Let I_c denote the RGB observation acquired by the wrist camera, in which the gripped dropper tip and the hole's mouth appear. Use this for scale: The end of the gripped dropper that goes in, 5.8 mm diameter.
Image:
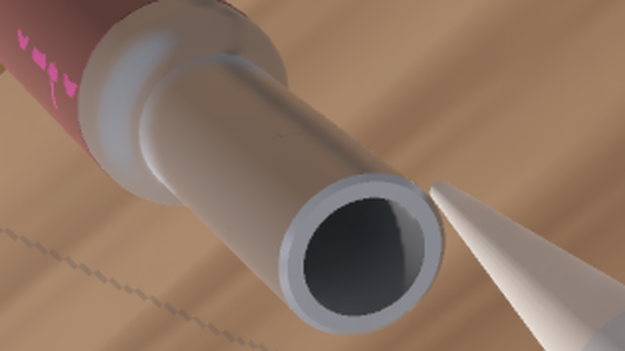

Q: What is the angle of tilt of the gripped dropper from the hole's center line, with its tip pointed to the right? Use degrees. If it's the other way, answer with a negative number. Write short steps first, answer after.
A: Tip at [440, 190]
20 mm back along its center line: [573, 309]
If it were straight, that would be at [598, 306]
The difference has a component of 24.3 px to the left
At about 19.35 px/mm, that's 24.3 / 19.35 = 1.3 mm
Its rear end leans asin(1.3 / 20) = 4° that way, so its tip points to the right
=> +4

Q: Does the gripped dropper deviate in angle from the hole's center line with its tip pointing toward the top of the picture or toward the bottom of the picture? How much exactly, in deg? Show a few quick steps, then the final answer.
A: Tip at [440, 190]
20 mm back along its center line: [573, 309]
If it were straight, that would be at [598, 306]
The difference has a component of 2.2 px toward the bottom of the picture
At about 19.3 px/mm, that's 2.2 / 19.3 = 0.1 mm
Its rear end leans asin(0.1 / 20) = 0° that way
=> 0°

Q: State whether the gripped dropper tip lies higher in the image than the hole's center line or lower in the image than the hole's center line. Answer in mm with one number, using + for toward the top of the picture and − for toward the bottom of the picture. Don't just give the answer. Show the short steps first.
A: Tip at [440, 190], hole at [364, 257]
Gap along the axis ≈ 2.0 mm
Pushed straight in, it lands at [426, 180]
Its miss has a component of 76.5 px toward the top of the picture
Scale that way ≈ 16.62 px/mm
Offset = 76.5 / 16.62 = 4.6 mm
=> +4.6

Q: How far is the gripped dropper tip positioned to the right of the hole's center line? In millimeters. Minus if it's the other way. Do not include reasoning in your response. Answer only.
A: +3.1

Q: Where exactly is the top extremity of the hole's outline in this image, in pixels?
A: [372, 197]
